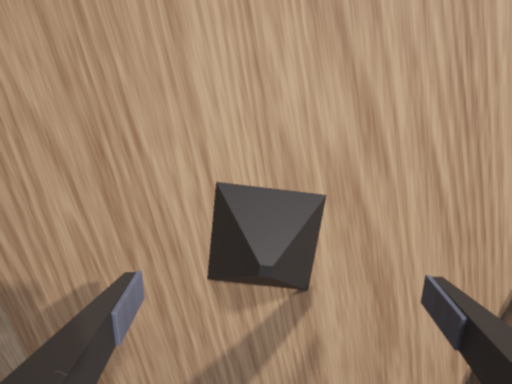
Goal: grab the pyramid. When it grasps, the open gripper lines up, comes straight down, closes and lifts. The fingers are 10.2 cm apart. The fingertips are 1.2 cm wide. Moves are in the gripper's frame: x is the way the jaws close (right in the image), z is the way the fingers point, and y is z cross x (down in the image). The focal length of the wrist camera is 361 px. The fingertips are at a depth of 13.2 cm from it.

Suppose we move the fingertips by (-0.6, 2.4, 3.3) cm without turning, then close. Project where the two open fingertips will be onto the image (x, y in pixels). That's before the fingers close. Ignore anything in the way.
(155, 289) and (370, 292)

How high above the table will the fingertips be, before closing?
2.0 cm

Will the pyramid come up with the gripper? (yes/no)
no

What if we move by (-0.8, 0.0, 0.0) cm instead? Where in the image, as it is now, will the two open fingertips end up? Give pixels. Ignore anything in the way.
(121, 283) and (400, 288)
